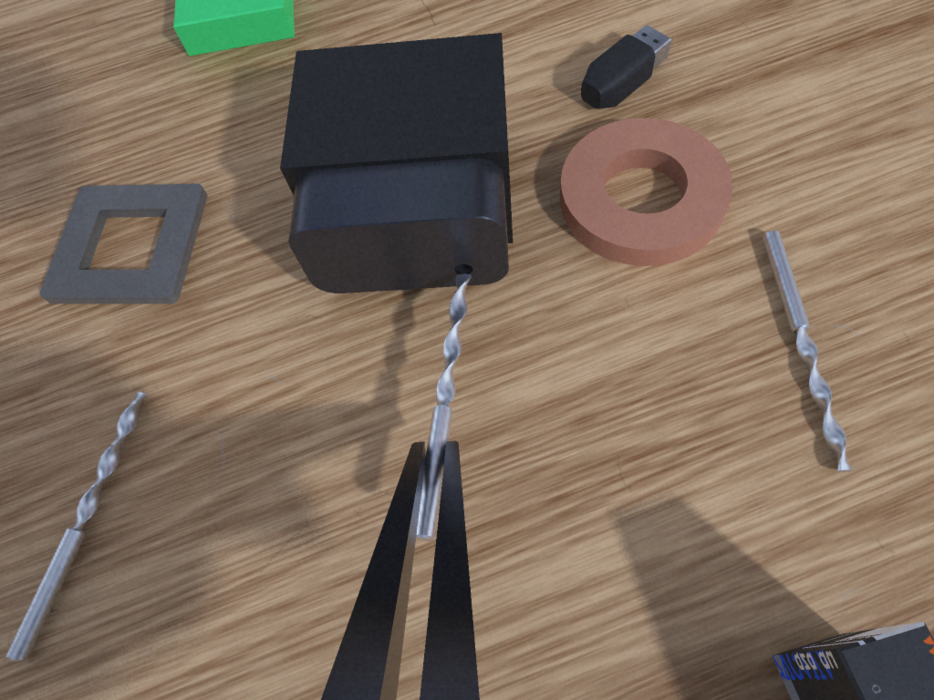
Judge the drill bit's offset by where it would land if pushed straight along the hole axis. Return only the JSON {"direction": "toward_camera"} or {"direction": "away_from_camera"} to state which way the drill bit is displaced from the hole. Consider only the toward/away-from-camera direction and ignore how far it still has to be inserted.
{"direction": "toward_camera"}

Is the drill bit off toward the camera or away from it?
toward

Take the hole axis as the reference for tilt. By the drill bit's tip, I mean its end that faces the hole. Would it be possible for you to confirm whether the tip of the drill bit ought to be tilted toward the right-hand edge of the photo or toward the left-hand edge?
It ought to be tilted toward the left-hand edge.

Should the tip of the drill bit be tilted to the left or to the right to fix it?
The tip should be tilted to the left.

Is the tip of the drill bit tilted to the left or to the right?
The tip is tilted to the right.

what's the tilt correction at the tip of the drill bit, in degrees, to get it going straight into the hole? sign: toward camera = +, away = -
+1.9°

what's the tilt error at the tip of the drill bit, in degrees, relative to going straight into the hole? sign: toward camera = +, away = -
-1.9°

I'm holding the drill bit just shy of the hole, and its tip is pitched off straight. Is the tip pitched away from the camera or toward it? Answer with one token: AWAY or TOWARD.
AWAY
